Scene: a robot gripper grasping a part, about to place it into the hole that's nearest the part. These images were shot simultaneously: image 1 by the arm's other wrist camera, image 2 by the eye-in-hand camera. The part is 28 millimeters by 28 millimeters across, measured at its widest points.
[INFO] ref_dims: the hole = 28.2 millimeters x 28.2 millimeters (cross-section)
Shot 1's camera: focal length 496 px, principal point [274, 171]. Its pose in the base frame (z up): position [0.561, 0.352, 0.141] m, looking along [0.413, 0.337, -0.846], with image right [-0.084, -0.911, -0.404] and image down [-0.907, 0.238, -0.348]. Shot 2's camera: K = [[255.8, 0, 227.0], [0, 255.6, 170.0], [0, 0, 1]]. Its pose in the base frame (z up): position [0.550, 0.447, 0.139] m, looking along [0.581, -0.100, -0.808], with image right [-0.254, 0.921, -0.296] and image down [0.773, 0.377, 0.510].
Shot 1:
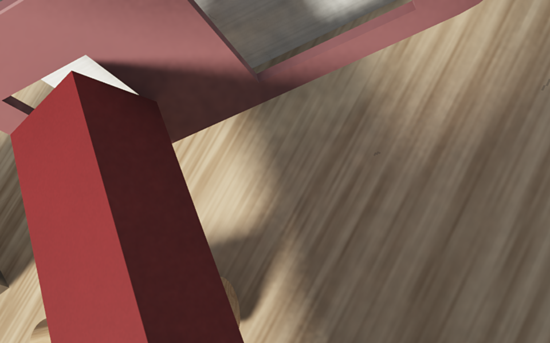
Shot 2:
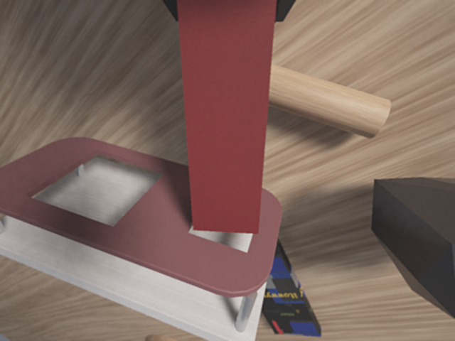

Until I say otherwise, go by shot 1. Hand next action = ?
Tilt the part's rear end 10° left, pivoting on its tip. Twist it 12° clockwise, as seen from its rear end. Shift the part 1 mm left and 1 mm towards the camera. Then push it straight in.
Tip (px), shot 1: [86, 117]
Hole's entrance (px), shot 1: [82, 104]
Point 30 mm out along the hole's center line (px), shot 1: [86, 199]
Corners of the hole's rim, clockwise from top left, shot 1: [1, 100], [85, 55], [155, 107], [80, 143]
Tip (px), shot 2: [228, 212]
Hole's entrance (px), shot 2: [225, 220]
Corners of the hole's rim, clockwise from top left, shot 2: [208, 194], [259, 210], [247, 252], [186, 231]
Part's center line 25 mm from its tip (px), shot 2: [228, 165]
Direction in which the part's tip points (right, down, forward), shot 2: [-0.01, 0.89, 0.45]
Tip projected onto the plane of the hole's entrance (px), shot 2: [227, 218]
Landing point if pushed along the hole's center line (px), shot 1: [86, 106]
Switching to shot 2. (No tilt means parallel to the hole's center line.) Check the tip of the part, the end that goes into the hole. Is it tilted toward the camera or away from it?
Toward the camera
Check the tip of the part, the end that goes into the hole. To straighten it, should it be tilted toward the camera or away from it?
Away from it
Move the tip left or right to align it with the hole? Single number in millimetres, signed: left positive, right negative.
1
